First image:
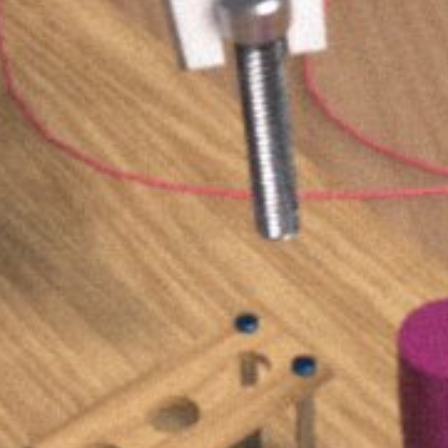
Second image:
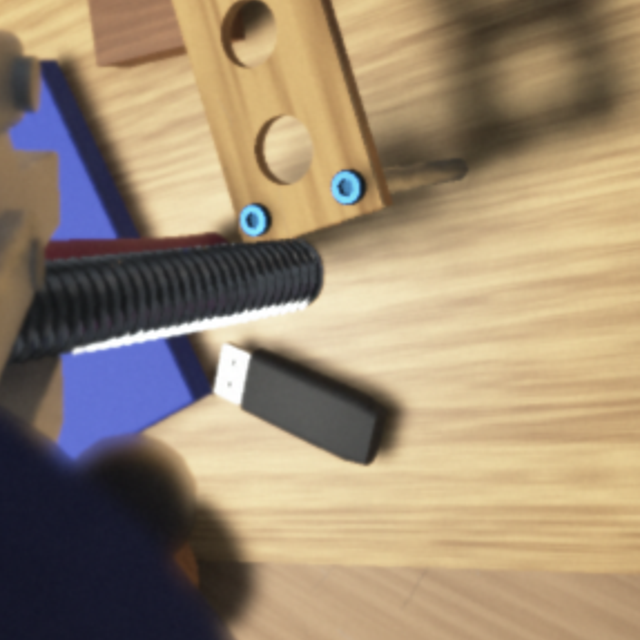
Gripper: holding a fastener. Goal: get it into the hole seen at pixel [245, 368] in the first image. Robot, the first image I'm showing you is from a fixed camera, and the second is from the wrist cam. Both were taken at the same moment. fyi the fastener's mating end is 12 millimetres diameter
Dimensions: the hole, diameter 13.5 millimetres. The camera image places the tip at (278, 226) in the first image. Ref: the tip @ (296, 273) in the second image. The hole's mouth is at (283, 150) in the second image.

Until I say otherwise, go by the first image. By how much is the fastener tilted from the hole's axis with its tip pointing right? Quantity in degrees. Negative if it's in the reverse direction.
2.9
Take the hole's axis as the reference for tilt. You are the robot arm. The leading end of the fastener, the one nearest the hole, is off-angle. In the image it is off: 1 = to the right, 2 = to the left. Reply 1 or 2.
1
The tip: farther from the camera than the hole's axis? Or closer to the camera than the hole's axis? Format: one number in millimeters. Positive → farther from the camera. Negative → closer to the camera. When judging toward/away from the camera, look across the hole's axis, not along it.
24.8
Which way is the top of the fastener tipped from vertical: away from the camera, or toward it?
toward
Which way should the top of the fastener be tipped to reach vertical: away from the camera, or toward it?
away
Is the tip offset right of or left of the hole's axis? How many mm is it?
Right, 10.2 mm
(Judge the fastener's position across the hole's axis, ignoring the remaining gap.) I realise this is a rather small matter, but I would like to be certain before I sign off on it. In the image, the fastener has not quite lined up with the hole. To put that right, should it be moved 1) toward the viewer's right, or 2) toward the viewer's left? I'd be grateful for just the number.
2
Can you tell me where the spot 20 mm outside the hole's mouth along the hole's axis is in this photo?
(241, 310)
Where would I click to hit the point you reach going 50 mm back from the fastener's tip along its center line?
(261, 76)
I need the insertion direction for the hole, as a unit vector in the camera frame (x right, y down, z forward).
[0.02, 0.77, 0.63]
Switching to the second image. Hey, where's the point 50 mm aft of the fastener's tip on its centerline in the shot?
(67, 305)
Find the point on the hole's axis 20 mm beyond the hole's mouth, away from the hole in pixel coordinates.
(220, 156)
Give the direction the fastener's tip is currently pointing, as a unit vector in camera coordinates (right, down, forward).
[0.63, -0.06, 0.77]
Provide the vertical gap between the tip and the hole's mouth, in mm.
26.1 mm
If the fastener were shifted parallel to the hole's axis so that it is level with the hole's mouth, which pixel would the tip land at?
(373, 252)
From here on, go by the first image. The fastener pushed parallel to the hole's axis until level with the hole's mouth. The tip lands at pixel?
(281, 301)
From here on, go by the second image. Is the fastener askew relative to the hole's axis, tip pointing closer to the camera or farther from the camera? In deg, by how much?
Closer, 1.2 deg
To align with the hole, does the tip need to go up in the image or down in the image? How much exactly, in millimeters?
Up, 21.8 mm
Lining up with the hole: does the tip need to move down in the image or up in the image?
Up
